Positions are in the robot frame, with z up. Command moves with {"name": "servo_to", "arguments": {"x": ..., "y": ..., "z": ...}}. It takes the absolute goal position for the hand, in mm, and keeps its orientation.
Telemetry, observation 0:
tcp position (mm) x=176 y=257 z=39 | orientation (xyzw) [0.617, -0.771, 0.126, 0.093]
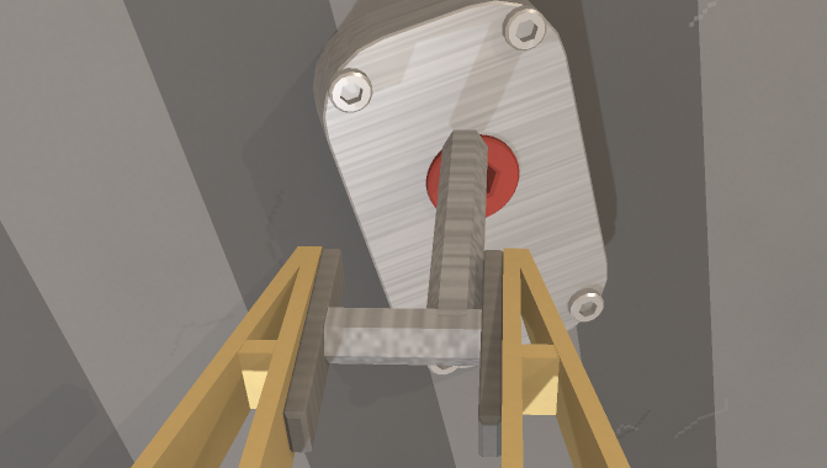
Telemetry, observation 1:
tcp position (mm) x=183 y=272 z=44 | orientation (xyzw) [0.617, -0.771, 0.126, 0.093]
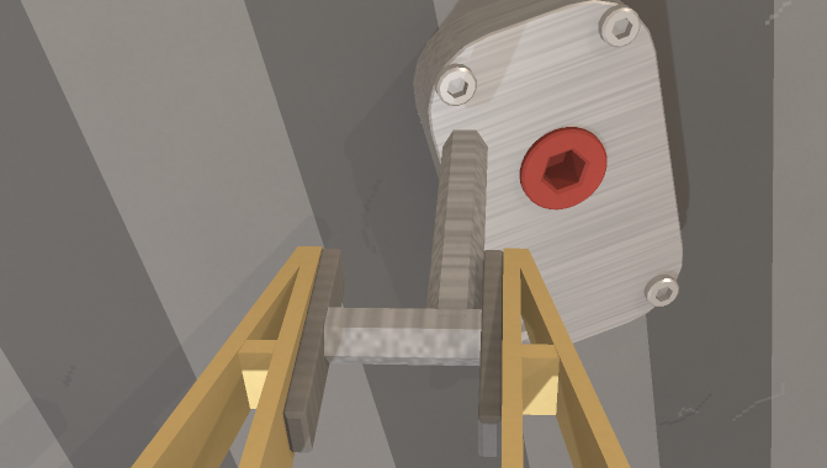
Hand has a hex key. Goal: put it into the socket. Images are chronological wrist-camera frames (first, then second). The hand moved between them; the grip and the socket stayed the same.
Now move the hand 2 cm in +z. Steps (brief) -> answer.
Now at x=183 y=272 z=44
Move by x=0 y=0 z=20
x: 183 + 0 = 183
y: 272 + 0 = 272
z: 44 + 20 = 64
Final answer: {"name": "servo_to", "arguments": {"x": 183, "y": 272, "z": 64}}

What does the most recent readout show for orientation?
[0.617, -0.771, 0.126, 0.093]
